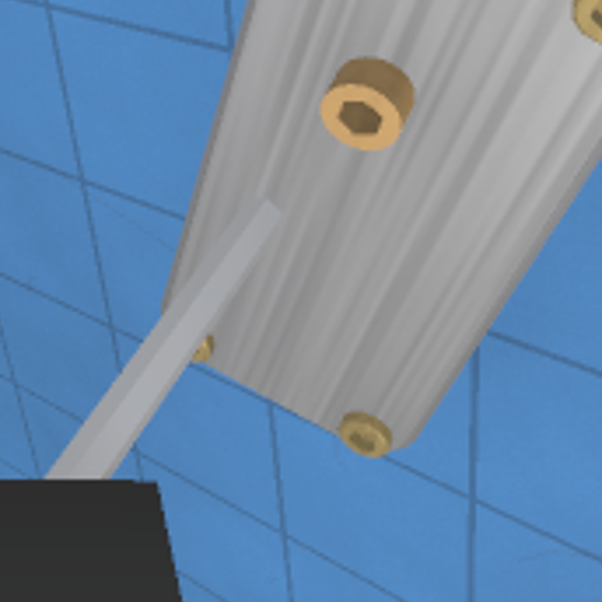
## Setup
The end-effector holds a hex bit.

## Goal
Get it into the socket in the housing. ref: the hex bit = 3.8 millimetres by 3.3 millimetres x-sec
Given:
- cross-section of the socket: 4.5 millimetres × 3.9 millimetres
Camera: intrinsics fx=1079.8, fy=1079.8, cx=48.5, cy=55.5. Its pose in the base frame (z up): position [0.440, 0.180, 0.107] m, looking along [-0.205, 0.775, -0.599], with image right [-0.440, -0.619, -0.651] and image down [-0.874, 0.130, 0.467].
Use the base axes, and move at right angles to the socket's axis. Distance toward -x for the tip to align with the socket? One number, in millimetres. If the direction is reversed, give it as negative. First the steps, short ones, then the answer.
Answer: Move to the right ≈ 3.3 mm, along [-0.73, -0.66, -0.18]
Move away from the viewer ≈ -2.9 mm, along [-0.67, 0.74, 0.02]
x: 3.3 × -0.73 + -2.9 × -0.67 = -0.5 mm
Answer: 0.5
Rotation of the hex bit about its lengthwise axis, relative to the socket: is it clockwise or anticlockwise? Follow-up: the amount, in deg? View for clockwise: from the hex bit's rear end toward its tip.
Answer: 6 degrees anticlockwise
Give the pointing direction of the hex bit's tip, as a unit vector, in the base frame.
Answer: [0.09, 0.06, -0.99]
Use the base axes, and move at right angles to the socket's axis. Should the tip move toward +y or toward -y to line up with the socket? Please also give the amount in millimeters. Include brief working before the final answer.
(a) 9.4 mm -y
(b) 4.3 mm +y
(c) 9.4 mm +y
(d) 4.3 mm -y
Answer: Move to the right ≈ 3.3 mm, along [-0.73, -0.66, -0.18]
Move away from the viewer ≈ -2.9 mm, along [-0.67, 0.74, 0.02]
y: 3.3 × -0.66 + -2.9 × 0.74 = -4.3 mm
Answer: d
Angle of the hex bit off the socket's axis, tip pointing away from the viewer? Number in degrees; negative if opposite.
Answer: -2
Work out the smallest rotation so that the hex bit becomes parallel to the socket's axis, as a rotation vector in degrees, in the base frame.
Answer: [4, -2, 0]
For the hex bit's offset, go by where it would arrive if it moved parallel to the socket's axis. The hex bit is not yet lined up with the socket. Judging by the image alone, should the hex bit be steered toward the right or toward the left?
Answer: Toward the right
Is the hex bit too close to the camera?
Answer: No.
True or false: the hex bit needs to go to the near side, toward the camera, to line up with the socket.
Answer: True
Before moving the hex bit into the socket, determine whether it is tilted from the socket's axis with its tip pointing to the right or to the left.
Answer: right
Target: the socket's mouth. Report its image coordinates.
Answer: [359, 118]
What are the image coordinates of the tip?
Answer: [265, 211]
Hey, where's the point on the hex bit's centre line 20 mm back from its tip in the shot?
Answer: [150, 374]
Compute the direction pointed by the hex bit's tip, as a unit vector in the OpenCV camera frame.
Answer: [0.57, -0.54, 0.62]
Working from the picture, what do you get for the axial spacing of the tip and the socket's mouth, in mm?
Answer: 13.5
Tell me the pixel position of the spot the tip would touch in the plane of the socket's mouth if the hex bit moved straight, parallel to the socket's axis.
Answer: [317, 121]
